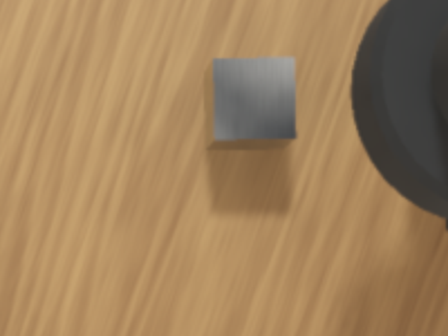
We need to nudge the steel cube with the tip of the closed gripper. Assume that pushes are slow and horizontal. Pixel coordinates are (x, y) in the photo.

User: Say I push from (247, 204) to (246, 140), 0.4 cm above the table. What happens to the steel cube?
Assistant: It slides along with almost no turn.
